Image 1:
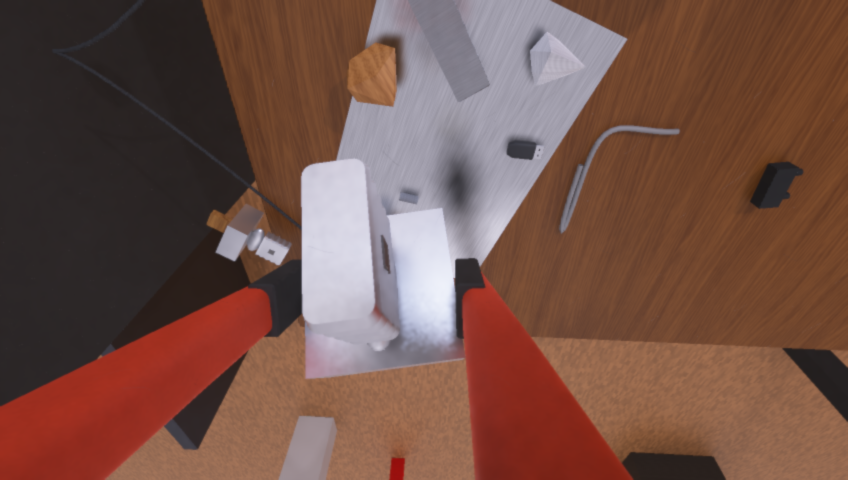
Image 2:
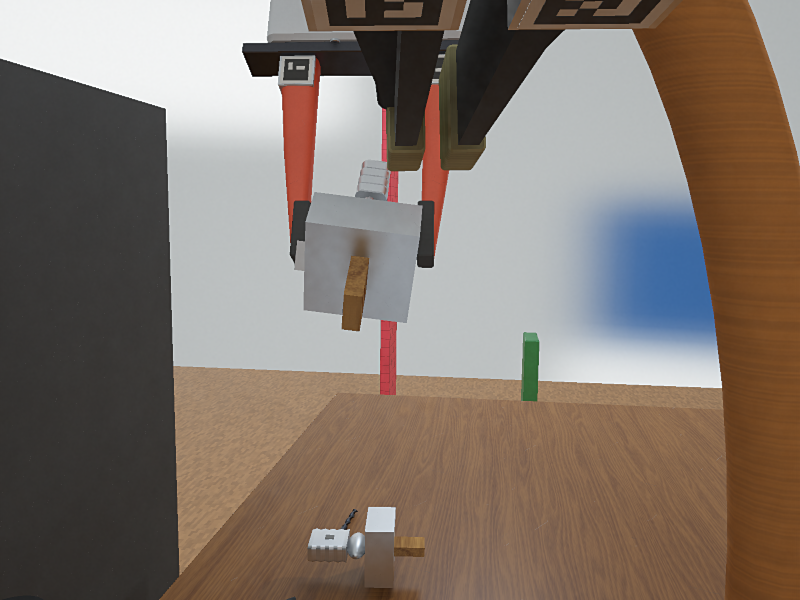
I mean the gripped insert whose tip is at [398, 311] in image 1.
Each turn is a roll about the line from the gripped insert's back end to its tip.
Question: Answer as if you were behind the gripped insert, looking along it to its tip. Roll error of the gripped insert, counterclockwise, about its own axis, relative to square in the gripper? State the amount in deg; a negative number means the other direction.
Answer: 8
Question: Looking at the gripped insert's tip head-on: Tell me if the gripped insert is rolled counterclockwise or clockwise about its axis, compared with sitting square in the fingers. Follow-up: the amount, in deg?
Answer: Clockwise, 8°
